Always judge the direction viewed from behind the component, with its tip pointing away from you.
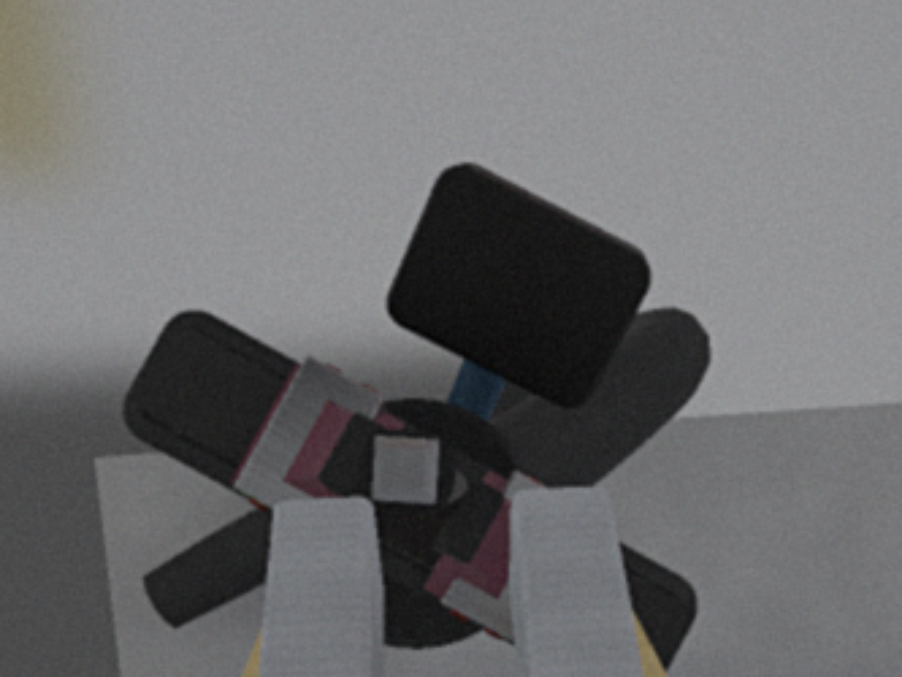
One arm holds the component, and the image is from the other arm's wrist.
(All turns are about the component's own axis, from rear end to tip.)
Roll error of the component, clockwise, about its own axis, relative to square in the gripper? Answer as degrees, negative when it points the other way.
25.2

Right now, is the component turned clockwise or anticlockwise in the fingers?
clockwise
